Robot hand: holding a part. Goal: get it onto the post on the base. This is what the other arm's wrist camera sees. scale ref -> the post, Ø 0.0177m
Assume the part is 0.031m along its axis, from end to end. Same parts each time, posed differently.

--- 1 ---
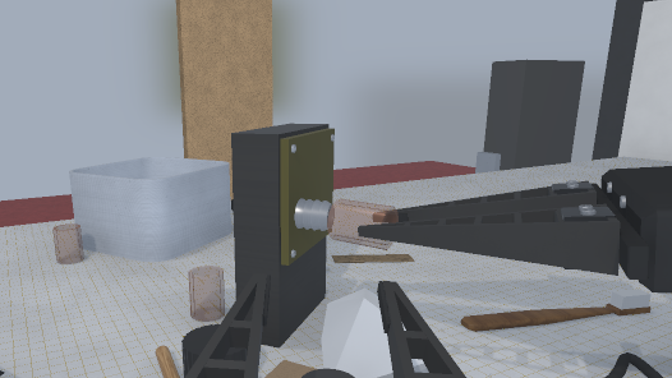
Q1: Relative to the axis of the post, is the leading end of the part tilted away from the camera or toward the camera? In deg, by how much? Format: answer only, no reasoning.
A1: Away, 10 degrees
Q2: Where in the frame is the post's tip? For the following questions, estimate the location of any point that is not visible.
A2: (331, 216)
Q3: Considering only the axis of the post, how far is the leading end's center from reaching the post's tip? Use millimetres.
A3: 4.4 mm

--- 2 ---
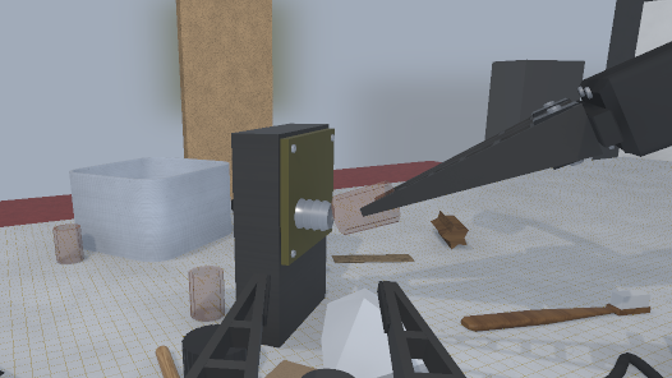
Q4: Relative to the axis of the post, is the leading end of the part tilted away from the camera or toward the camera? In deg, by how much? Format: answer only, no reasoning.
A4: Away, 6 degrees
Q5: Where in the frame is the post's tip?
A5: (331, 216)
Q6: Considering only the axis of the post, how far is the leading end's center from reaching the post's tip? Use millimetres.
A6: 4.0 mm

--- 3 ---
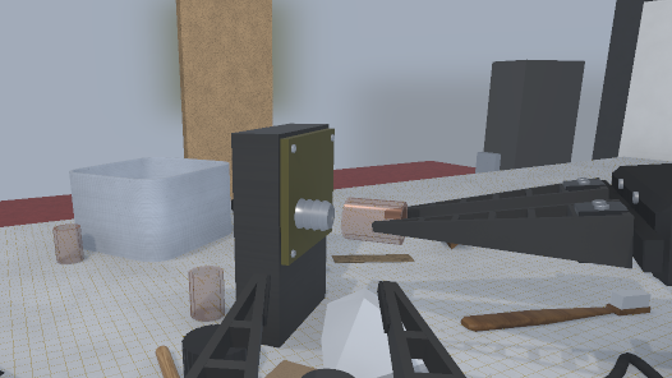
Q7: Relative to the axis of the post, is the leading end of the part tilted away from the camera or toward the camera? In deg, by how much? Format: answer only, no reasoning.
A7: 0 degrees
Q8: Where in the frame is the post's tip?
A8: (331, 216)
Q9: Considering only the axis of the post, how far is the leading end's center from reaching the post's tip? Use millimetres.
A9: 9.4 mm

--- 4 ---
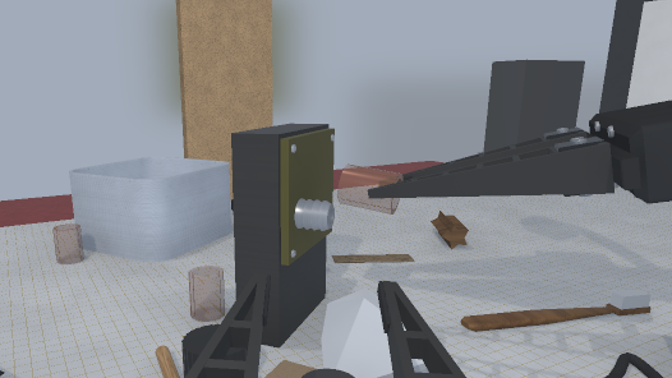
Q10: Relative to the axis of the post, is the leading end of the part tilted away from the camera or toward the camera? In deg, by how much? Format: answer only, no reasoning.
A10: 0 degrees
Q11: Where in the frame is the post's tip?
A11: (331, 216)
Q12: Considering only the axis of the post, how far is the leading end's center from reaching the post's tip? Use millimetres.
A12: 2.5 mm

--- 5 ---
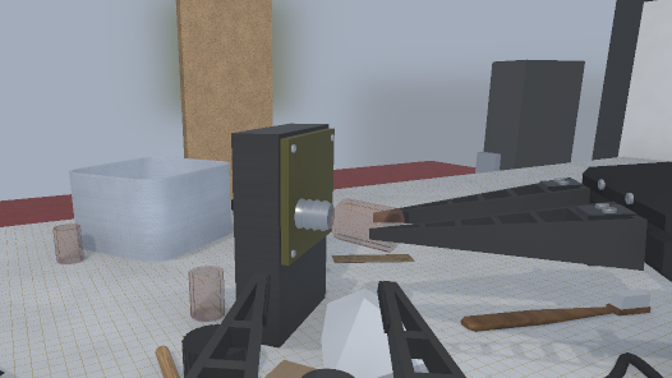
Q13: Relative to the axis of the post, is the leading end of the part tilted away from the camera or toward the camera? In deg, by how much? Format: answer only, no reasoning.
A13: Away, 18 degrees
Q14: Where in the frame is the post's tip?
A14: (331, 216)
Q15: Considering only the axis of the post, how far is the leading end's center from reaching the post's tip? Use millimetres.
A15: 8.2 mm
